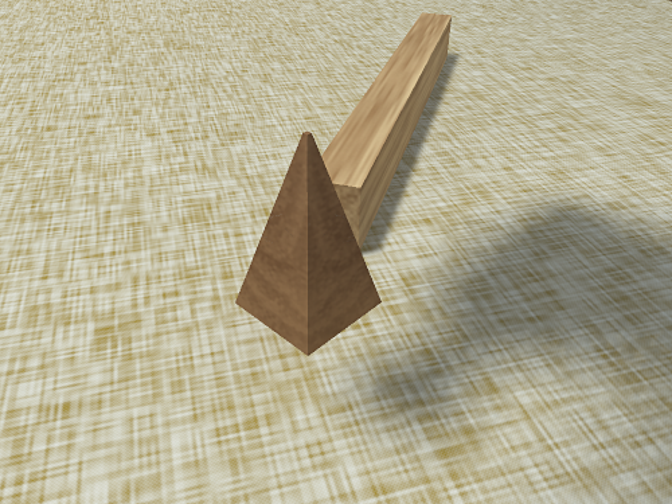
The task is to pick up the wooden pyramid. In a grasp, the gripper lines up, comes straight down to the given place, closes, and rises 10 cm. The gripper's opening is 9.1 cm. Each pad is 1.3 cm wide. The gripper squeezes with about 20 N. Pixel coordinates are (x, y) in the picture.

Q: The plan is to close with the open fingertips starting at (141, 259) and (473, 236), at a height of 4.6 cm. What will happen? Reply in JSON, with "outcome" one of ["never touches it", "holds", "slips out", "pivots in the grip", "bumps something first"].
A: {"outcome": "never touches it"}
